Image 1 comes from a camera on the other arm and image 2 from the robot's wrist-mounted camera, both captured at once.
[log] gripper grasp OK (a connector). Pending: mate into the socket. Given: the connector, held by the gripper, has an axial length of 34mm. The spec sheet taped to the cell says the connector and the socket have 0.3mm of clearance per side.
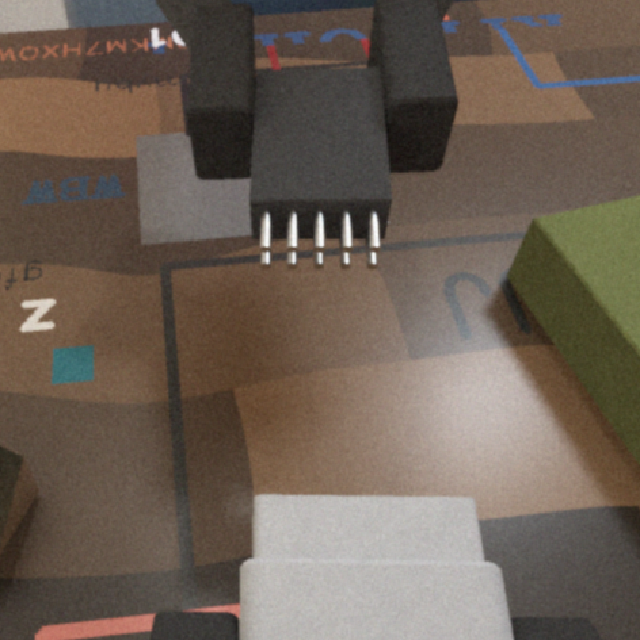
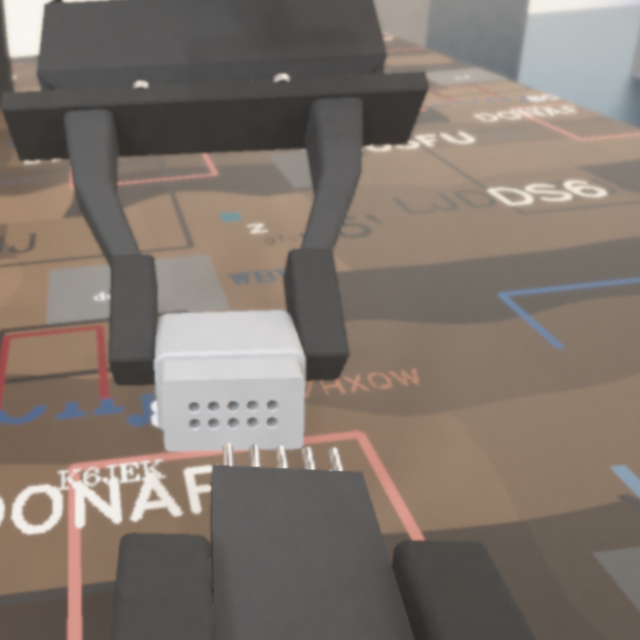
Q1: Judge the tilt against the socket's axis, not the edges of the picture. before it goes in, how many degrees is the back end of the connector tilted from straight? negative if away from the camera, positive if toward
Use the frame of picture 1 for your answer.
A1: -2°
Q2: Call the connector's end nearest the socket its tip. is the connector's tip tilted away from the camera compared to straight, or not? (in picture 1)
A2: no
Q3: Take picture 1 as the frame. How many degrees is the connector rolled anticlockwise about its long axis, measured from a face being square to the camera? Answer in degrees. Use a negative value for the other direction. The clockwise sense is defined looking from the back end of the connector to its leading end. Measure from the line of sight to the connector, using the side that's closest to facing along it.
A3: 3
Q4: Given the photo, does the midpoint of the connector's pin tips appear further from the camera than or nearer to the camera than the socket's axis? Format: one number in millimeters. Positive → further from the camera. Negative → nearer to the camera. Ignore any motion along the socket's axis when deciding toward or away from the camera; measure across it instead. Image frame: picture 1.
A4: -13
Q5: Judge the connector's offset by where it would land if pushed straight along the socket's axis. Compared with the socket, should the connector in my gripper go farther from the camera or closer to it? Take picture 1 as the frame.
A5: It should go farther from the camera.
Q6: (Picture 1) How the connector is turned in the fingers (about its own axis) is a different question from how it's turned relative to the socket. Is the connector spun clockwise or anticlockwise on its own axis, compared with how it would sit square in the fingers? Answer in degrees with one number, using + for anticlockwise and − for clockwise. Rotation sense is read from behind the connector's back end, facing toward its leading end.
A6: 0
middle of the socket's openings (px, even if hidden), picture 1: [356, 515]
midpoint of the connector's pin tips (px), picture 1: [319, 258]
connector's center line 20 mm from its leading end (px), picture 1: [317, 151]
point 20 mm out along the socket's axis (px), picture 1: [345, 372]
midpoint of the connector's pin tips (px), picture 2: [279, 460]
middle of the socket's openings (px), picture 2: [233, 415]
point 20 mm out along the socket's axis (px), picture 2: [242, 487]
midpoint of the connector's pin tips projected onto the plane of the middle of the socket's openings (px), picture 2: [256, 353]
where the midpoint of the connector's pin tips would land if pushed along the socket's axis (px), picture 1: [332, 480]
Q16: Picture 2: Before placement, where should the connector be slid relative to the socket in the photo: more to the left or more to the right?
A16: It should be slid more to the left.
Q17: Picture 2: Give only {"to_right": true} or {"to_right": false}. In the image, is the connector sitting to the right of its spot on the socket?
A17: {"to_right": true}
